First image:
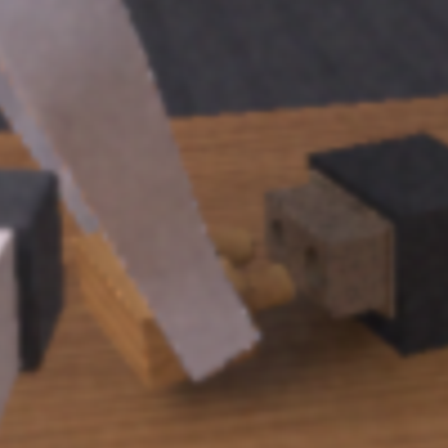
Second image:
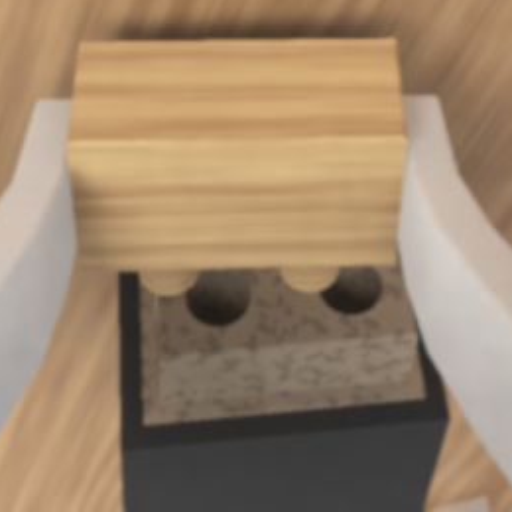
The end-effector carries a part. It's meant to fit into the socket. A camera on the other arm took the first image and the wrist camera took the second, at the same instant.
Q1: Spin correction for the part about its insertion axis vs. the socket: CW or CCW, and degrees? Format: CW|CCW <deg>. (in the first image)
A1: CCW 5
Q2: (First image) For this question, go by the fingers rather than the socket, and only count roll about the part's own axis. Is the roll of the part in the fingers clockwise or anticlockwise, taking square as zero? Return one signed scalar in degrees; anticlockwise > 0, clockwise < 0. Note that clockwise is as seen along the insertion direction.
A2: 0
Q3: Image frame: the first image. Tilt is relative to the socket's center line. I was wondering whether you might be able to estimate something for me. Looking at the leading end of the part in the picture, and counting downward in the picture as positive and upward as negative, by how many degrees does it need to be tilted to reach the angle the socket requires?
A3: +5°
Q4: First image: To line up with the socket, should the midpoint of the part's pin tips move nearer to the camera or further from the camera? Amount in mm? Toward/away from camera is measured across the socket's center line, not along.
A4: 6 mm further
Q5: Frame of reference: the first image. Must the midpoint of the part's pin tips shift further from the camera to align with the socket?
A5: yes
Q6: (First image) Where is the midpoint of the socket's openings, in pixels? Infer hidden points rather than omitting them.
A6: x=295, y=252
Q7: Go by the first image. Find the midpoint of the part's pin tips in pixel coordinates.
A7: x=266, y=263
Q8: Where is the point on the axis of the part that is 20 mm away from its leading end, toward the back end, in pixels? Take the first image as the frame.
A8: x=171, y=292
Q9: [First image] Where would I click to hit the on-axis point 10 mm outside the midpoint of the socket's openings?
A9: x=249, y=262
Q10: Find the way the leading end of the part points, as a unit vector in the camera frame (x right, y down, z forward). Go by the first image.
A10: [0.90, -0.26, 0.36]
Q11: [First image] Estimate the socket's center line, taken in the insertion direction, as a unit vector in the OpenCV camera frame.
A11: [0.92, -0.17, 0.36]
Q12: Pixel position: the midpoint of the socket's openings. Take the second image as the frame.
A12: x=284, y=290
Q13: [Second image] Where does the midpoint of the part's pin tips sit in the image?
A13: x=239, y=270
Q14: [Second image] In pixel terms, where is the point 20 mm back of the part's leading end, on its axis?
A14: x=239, y=163
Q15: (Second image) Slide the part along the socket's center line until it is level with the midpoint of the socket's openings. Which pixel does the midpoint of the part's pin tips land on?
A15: x=237, y=308
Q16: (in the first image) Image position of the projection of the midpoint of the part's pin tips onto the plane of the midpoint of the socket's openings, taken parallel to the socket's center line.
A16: x=308, y=254
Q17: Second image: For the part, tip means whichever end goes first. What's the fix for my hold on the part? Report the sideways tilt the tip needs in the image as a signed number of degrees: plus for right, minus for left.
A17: -3°
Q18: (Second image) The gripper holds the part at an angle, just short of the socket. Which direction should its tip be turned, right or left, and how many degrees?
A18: Left, 3 degrees
